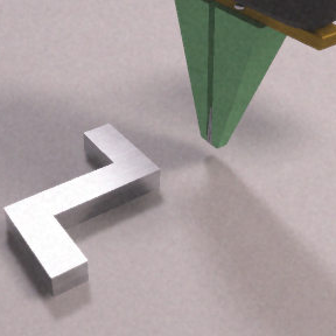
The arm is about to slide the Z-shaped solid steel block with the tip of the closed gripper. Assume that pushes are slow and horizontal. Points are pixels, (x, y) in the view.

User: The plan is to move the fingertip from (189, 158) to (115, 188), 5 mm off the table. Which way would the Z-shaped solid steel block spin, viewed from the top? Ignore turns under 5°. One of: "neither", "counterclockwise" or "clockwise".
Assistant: neither
